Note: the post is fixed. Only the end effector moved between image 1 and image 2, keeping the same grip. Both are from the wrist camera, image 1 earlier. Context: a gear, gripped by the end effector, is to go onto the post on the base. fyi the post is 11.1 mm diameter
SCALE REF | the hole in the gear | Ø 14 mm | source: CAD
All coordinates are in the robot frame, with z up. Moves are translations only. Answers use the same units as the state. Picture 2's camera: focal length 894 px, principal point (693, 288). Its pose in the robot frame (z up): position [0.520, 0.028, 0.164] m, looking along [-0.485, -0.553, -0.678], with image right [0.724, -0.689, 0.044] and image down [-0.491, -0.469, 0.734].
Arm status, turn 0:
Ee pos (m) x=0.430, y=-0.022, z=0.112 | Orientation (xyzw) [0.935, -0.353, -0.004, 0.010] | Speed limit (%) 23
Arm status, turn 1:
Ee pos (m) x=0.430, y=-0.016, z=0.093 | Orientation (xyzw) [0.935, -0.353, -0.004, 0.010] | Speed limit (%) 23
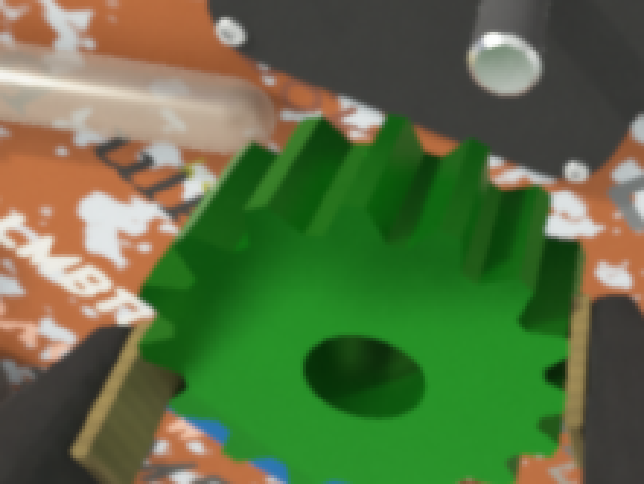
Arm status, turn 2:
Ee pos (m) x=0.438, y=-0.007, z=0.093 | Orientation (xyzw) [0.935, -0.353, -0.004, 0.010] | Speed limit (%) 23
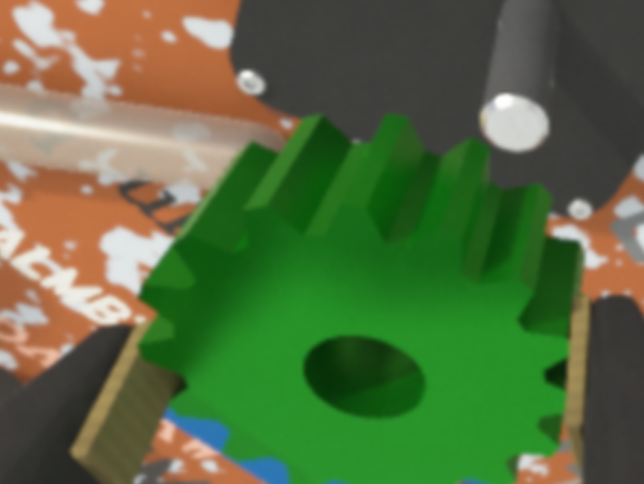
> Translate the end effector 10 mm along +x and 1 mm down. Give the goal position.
x=0.448, y=-0.007, z=0.092
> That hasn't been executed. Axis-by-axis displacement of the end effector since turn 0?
x=0.008, y=0.015, z=-0.019
